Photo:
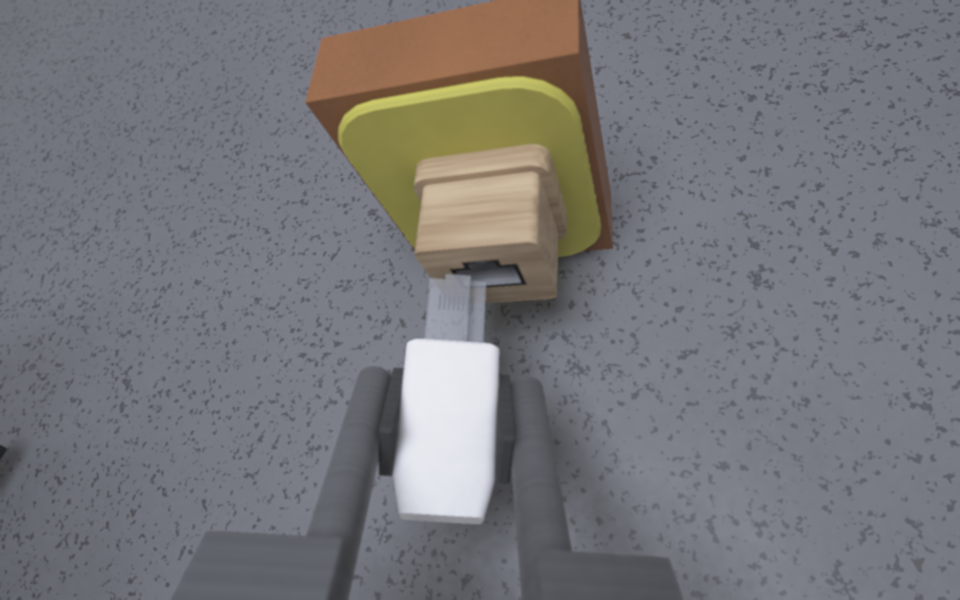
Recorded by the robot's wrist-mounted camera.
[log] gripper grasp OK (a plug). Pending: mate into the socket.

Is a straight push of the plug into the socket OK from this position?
No. Roll the plug 20° counterclockwise, as seen from its back end. Move the plug 6.4 mm right and 2.4 mm towards the camera. Then guide it straight in.

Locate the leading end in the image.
[457, 286]

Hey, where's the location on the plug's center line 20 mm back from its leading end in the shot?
[451, 377]

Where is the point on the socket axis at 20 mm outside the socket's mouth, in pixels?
[482, 368]

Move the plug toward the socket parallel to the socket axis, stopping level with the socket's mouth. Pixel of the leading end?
[458, 279]
